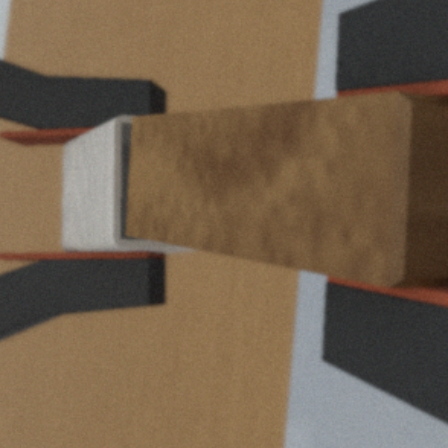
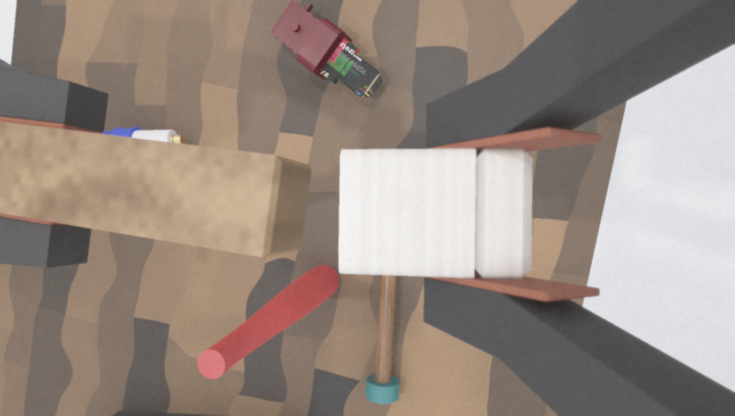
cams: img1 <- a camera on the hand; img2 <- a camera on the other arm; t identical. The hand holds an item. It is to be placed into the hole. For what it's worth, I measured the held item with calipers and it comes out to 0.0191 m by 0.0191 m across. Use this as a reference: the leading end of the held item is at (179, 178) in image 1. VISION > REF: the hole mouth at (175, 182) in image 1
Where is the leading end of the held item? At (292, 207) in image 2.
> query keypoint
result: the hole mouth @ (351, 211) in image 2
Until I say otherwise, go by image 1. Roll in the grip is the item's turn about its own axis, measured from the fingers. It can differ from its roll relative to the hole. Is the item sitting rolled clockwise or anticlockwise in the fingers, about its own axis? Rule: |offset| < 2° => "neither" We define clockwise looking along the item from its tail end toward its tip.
neither

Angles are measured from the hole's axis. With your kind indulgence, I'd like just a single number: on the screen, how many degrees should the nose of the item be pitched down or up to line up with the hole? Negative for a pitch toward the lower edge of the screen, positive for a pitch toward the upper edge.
-8°

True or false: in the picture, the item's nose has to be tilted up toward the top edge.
False

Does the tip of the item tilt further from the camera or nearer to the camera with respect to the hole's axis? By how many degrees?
Nearer, 1°

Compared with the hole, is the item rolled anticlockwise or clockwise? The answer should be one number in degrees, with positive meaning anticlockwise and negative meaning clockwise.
0

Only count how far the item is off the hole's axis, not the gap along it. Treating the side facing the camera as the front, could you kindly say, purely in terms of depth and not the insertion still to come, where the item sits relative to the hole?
In front of it

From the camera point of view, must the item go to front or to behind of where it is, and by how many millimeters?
To behind, 4 mm

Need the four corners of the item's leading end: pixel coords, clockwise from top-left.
(135, 123), (227, 131), (222, 230), (129, 228)

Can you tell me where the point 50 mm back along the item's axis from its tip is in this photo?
(359, 187)

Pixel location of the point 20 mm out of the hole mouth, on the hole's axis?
(222, 170)

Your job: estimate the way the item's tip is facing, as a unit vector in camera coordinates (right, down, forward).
[-0.49, -0.01, 0.87]

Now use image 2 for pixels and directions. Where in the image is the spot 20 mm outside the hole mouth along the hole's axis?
(259, 210)

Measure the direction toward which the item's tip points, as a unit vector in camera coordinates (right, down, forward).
[0.97, 0.14, -0.22]

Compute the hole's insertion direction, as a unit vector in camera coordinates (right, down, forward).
[0.99, 0.01, -0.17]

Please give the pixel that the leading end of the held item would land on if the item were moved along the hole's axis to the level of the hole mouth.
(348, 208)

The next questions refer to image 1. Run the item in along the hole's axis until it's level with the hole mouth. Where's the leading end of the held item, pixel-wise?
(155, 185)

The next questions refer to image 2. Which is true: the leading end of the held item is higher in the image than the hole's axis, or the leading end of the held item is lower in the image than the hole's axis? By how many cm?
Higher, 0.1 cm

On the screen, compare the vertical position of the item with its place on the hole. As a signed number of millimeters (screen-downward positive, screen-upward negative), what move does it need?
+1 mm
